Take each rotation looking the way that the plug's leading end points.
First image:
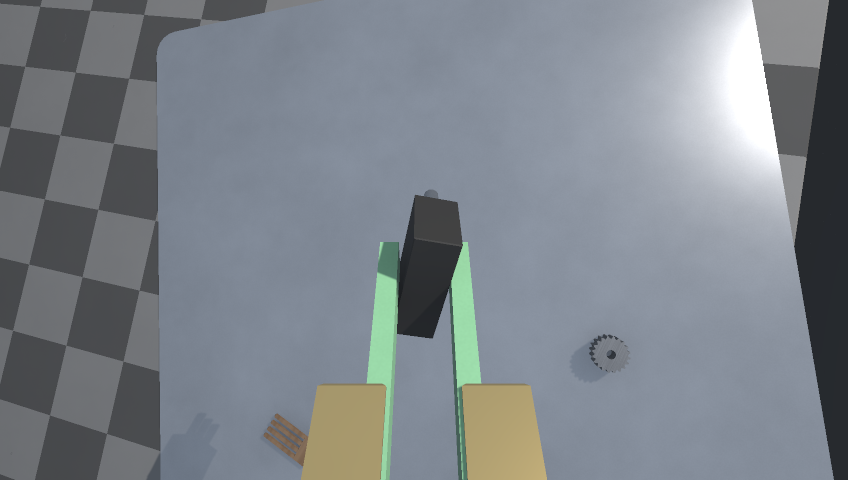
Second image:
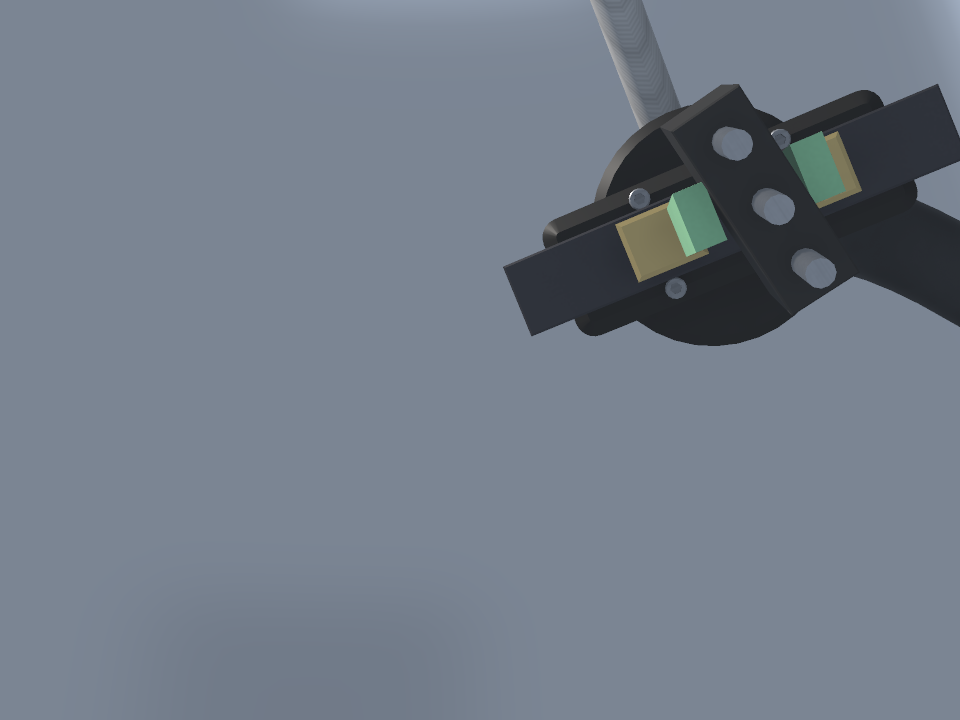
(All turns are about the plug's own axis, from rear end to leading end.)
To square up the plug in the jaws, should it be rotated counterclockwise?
Yes

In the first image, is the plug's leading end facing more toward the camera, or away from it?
Away
